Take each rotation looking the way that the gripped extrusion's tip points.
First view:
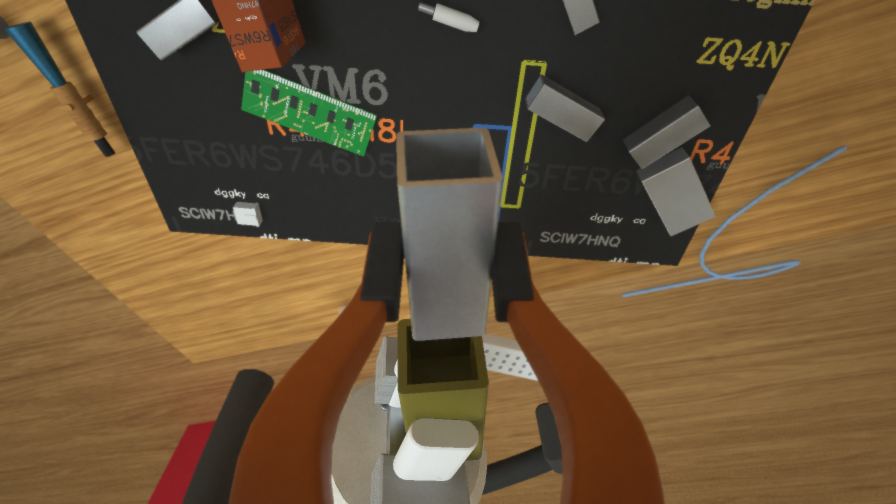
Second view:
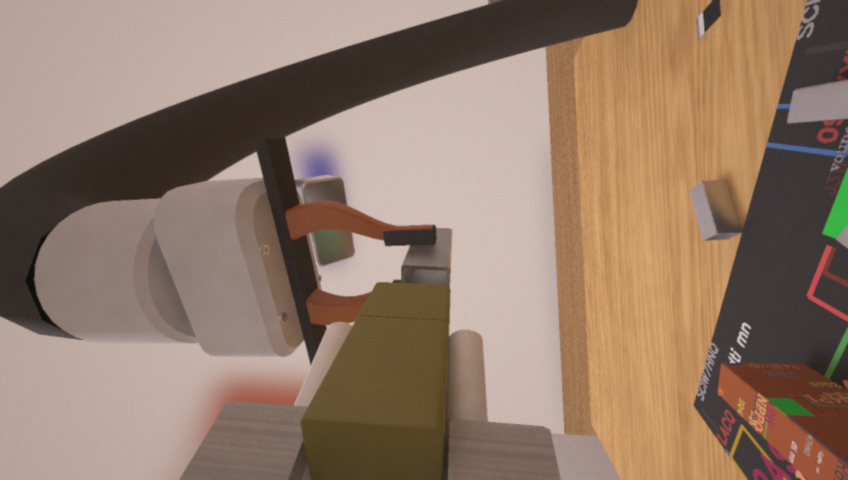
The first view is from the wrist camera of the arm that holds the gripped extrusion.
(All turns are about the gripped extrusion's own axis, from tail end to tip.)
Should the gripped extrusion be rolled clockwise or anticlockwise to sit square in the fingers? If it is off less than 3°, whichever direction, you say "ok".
Clockwise
